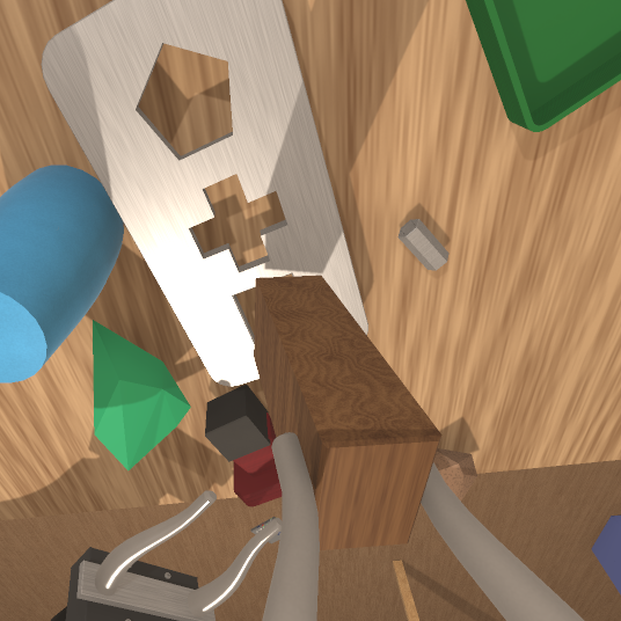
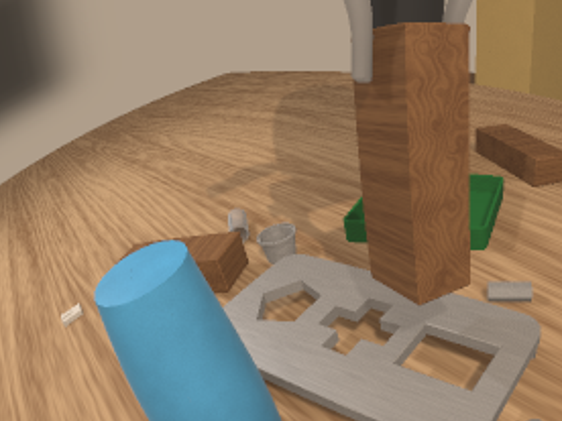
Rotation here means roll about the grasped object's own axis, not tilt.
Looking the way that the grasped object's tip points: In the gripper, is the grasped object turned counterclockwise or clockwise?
Counterclockwise

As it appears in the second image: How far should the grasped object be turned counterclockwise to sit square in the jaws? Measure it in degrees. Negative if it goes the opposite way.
-8

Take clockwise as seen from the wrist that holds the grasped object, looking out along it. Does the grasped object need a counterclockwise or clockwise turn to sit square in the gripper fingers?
Clockwise

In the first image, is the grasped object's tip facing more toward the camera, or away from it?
Away

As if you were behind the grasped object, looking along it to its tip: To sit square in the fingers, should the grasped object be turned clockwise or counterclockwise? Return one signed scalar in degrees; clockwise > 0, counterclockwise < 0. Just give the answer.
8
